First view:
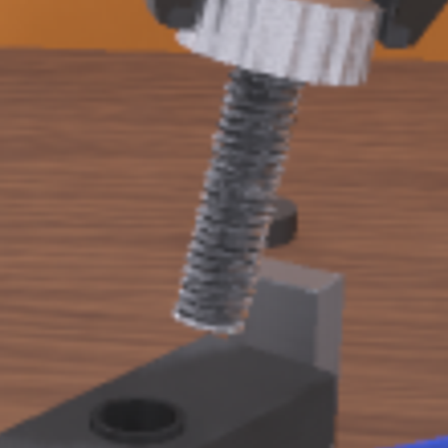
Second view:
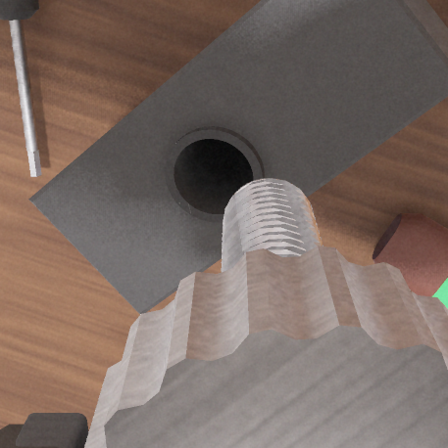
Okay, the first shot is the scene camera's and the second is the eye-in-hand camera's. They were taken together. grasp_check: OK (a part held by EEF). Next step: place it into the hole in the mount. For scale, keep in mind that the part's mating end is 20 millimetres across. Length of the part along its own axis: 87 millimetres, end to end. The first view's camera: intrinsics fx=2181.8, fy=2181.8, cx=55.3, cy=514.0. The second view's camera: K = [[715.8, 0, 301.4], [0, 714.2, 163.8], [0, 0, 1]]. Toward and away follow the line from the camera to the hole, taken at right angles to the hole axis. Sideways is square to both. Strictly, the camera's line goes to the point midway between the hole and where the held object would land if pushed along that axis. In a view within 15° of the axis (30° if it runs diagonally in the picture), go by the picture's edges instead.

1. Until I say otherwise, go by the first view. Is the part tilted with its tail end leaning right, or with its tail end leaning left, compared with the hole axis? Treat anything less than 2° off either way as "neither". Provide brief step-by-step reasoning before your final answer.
Leading end at (208, 322)
50 mm back along its center line: (253, 134)
If it were straight, that would be at (213, 135)
The difference has a component of 40.1 px right
At about 4.0 px/mm, that's 40.1 / 4.0 = 10.0 mm
Its tail end leans asin(10.0 / 50) = 12° that way, so its leading end points left
Answer: right
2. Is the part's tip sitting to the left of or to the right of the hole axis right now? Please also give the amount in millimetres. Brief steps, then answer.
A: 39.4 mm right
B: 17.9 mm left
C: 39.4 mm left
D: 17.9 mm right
Leading end at (208, 322), hole at (138, 415)
Gap along the axis ≈ 24.8 mm
Pushed straight in, it lands at (206, 409)
Its miss has a component of 67.9 px right
Scale that way ≈ 3.79 px/mm
Offset = 67.9 / 3.79 = 17.9 mm
Answer: D
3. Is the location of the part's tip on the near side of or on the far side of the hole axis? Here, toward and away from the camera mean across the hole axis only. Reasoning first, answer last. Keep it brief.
The first view: leading end at (208, 322), hole at (138, 415)
The second view: leading end at (268, 218), hole at (213, 177)
Let g be the gap along the axis, d the offset away from the first view's camera, and s the offset to the right in the first view
s ≈ 17.9 mm
In the first view it looks 24.5 mm out along the axis: 0.91 g + 0.41 d - 0.01 s = 24.5
In the second view it looks 1.1 mm out along the axis: 0.44 g - 0.84 d - 0.32 s = 1.1
Solving: g = 24.9 mm, d = 4.9 mm
Answer: far side
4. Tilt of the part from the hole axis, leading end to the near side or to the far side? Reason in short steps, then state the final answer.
If it were straight, the part would be seen about 68° from end-on
It's seen about 75° from end-on
Its tail end leans 75 - 68 = 7° to the far side, so its leading end points to the near side
Answer: near side
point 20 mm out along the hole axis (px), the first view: (138, 345)
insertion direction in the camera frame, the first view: [0.01, 0.89, 0.45]
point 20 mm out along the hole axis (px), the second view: (191, 210)
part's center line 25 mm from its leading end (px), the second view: (274, 268)
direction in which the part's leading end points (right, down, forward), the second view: [-0.09, -0.30, 0.95]
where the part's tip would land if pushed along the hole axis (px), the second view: (285, 176)
